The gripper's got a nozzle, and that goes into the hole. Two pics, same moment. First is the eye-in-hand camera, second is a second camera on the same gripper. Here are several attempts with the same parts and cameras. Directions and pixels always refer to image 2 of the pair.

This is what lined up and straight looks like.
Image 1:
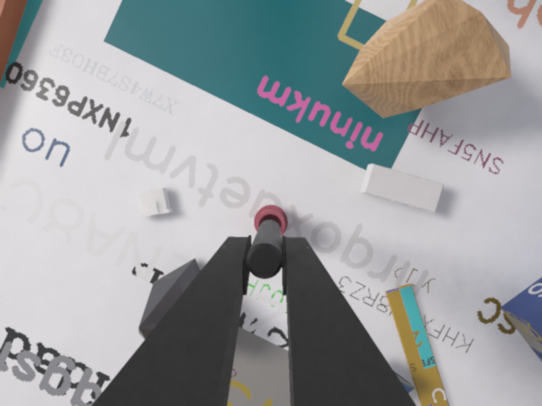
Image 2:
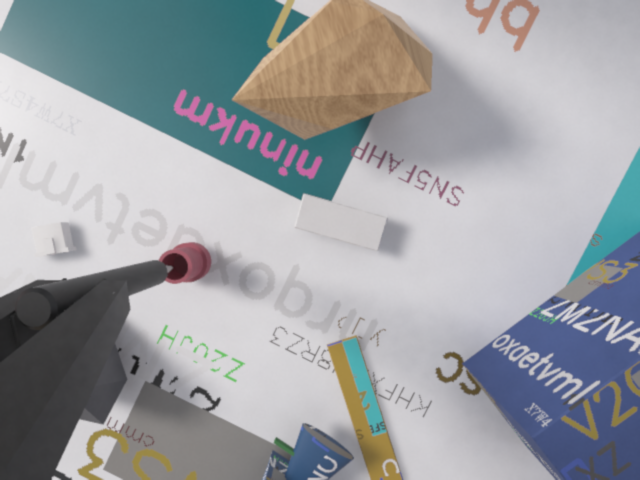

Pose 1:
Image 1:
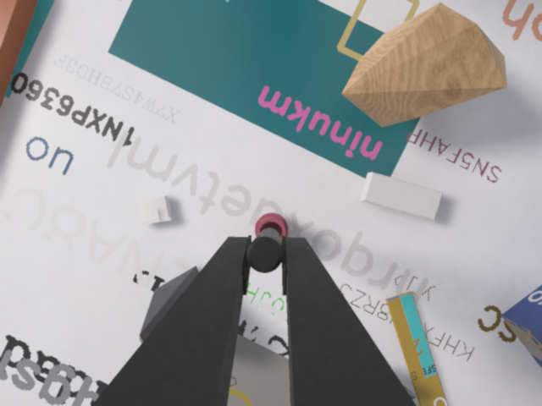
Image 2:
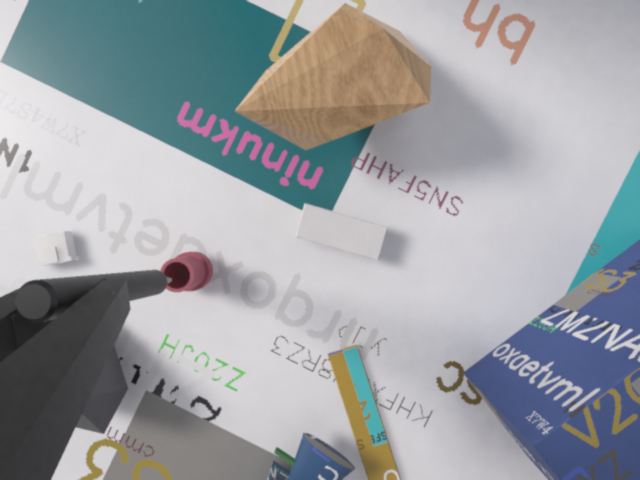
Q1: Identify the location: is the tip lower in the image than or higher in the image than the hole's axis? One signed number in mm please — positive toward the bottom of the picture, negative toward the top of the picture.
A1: +1

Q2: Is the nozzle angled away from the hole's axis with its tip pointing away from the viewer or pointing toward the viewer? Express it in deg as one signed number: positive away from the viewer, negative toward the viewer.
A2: +1

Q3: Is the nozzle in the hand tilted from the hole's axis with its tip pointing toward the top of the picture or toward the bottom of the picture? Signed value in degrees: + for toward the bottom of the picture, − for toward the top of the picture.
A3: +3

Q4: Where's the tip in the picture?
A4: (170, 279)

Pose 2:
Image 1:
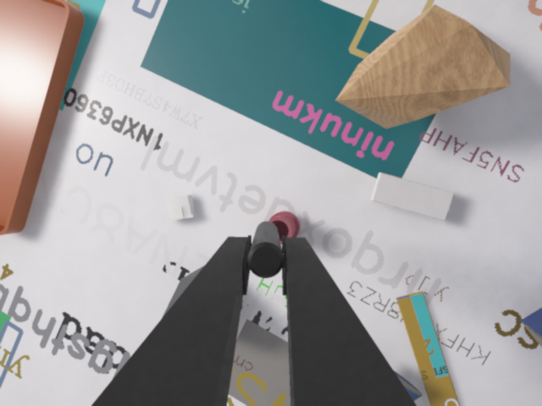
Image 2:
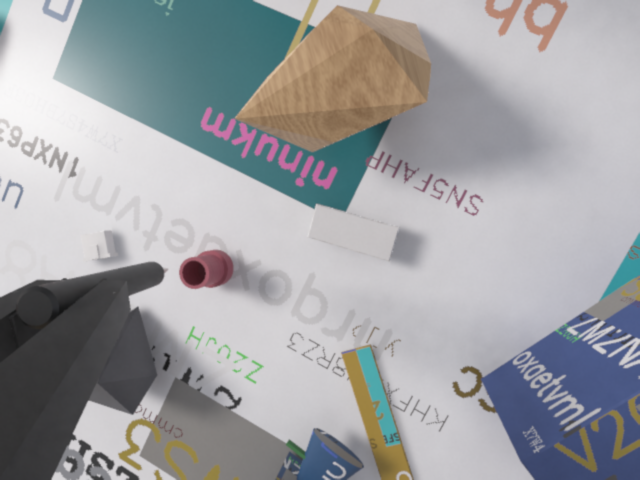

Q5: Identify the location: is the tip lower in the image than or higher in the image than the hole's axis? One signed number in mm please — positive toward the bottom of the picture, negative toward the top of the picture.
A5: -4

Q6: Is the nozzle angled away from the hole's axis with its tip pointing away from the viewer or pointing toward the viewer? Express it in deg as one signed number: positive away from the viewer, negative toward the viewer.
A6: +11

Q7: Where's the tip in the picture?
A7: (167, 269)
